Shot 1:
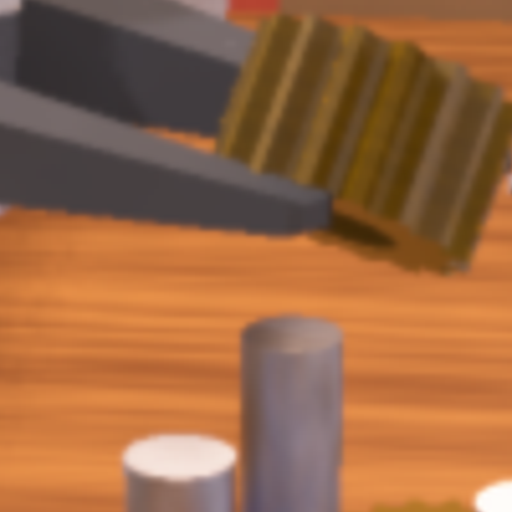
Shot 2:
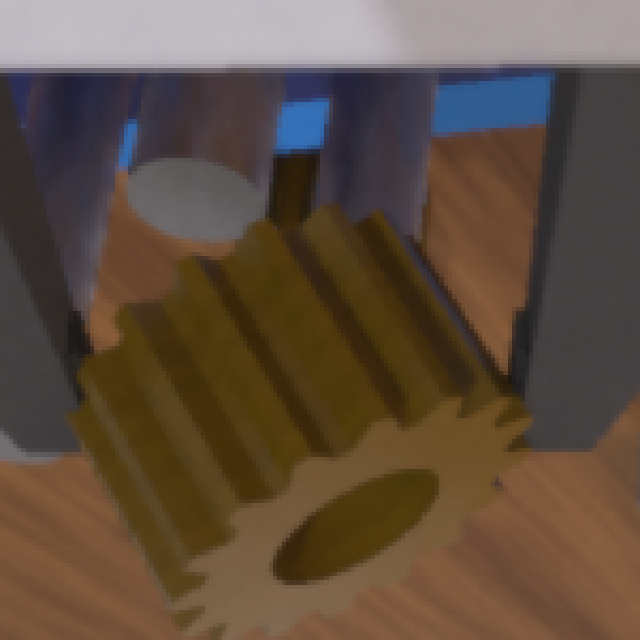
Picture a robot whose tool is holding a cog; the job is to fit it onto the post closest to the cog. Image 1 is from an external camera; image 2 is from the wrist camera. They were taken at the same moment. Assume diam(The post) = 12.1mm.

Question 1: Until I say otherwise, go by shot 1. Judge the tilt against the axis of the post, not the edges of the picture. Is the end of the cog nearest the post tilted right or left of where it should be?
left
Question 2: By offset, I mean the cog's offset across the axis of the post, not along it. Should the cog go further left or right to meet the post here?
left
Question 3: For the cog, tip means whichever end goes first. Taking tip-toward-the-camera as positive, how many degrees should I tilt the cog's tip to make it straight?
-29.9 degrees
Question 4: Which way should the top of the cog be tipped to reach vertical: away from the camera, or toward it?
toward
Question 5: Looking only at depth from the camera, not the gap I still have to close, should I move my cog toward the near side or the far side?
Toward the near side.
